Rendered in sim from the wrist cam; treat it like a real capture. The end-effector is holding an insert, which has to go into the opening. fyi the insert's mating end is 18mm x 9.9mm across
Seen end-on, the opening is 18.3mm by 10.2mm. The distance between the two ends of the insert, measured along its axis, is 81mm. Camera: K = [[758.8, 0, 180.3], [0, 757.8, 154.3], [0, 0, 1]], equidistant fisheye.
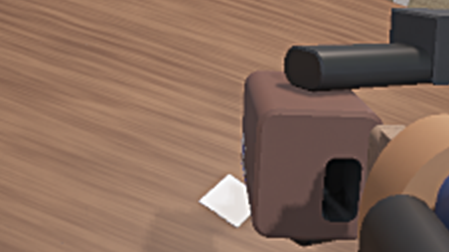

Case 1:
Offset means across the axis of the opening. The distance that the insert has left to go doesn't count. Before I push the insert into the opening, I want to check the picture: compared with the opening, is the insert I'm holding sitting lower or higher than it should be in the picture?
higher

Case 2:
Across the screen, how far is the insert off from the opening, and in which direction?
4.1 mm to the right

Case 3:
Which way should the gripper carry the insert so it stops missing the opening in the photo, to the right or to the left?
It should carry it to the left.

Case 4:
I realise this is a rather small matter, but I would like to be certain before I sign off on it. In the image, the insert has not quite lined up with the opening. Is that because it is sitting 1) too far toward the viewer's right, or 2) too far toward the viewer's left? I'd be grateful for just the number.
1
